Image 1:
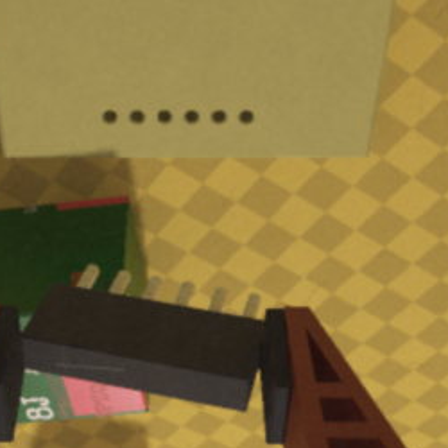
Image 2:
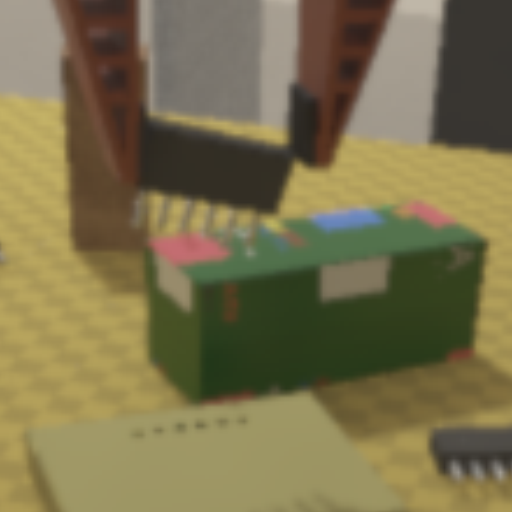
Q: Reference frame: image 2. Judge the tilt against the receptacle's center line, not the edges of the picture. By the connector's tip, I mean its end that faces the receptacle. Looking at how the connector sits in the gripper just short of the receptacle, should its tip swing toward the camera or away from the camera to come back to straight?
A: Its tip should swing 4° toward the camera.
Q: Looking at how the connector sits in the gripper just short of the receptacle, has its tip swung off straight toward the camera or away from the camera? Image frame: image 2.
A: Its tip has swung 4° away from the camera.
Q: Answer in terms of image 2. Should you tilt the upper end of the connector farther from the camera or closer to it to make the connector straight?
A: farther
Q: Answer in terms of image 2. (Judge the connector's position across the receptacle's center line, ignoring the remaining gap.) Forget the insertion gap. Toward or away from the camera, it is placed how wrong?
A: Too far away from the camera
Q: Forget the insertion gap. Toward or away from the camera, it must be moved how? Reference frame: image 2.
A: Toward the camera
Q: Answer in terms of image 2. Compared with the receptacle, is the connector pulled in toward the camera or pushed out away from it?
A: Pushed out
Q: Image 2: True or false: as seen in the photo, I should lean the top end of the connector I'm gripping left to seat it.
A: True
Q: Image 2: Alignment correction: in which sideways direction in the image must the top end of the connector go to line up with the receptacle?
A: Left
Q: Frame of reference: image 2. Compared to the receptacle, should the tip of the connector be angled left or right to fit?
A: Right.
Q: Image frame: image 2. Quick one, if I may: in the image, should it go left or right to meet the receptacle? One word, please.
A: left
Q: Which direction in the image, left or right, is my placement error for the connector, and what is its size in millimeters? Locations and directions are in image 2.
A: Right, 1 mm
